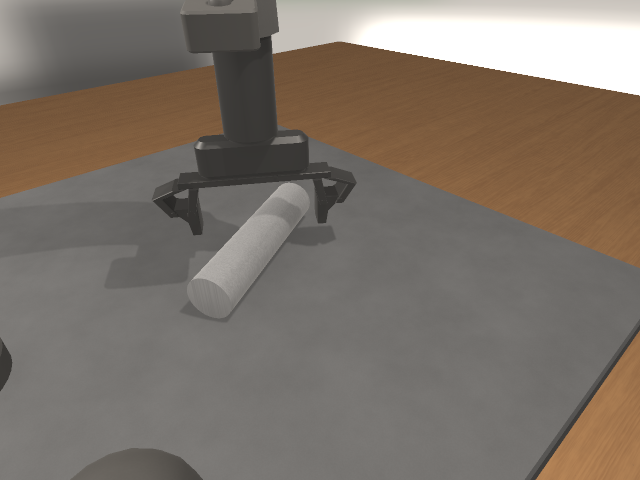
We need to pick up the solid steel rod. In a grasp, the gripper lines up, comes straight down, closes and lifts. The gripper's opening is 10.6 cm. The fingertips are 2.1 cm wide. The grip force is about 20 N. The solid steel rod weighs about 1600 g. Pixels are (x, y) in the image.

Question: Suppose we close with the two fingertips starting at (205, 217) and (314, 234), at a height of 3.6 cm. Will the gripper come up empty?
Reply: Yes.
